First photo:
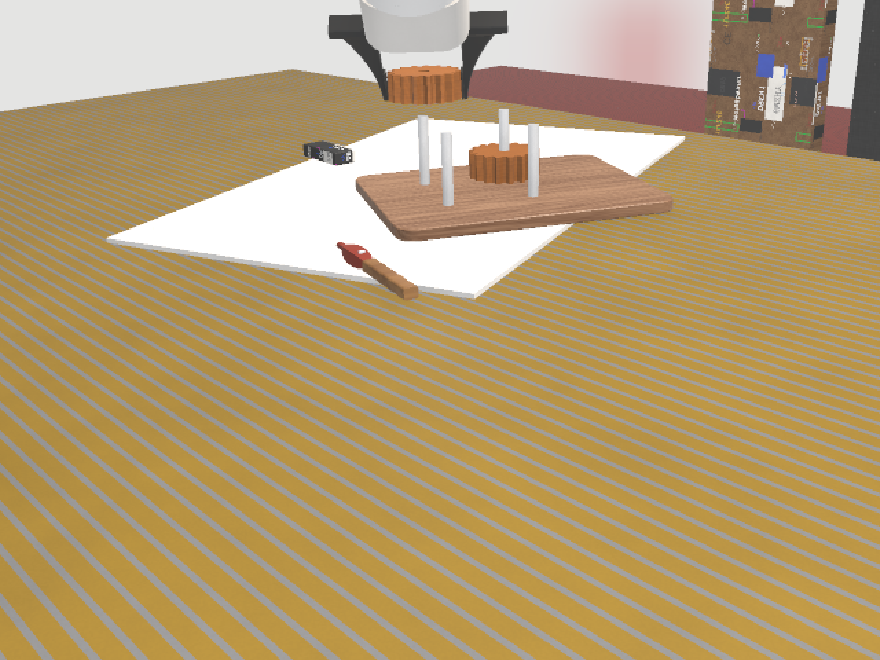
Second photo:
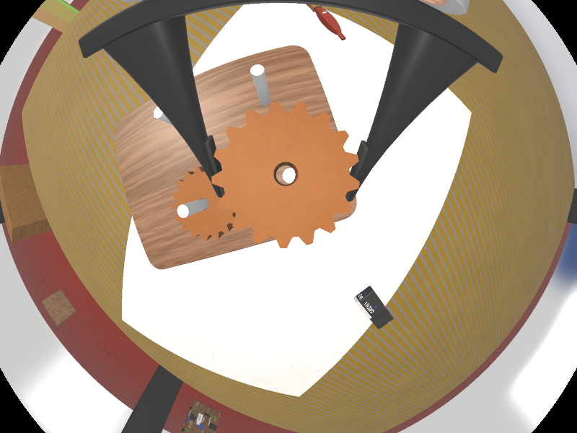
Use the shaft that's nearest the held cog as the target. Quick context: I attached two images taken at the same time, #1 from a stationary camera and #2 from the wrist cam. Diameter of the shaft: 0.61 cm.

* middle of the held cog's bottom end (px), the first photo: (425, 98)
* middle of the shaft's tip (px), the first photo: (422, 116)
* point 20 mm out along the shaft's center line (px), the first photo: (421, 81)
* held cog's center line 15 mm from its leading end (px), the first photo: (424, 72)
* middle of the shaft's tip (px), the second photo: (290, 175)
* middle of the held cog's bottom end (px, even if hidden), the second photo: (285, 174)
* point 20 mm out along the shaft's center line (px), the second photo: (291, 174)
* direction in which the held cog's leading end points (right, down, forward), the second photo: [-0.01, -0.19, 0.98]
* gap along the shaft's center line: 10.1 mm
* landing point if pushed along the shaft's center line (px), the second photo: (285, 175)
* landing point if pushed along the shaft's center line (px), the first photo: (425, 116)
